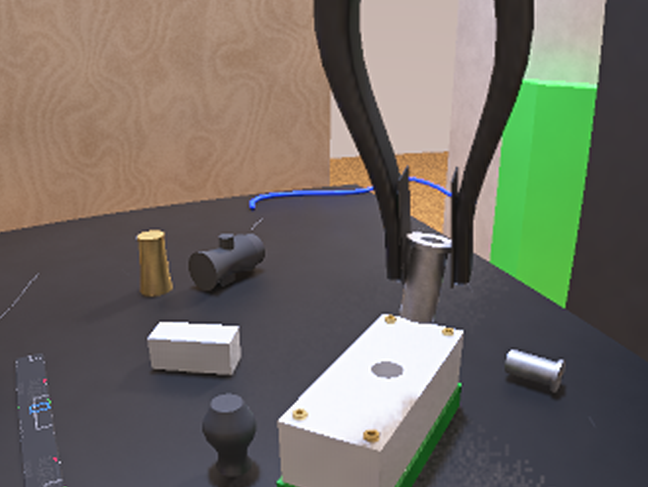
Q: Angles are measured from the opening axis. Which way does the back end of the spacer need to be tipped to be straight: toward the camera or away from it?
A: The back end needs to be tipped toward the camera.
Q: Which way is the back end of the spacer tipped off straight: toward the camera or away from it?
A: The back end is tipped away from the camera.
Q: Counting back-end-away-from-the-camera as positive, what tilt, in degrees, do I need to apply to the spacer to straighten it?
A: -6 degrees
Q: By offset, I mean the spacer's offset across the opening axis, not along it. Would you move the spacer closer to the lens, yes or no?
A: No
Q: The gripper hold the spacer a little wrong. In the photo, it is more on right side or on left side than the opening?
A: Right side
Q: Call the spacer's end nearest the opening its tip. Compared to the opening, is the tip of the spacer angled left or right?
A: Left.
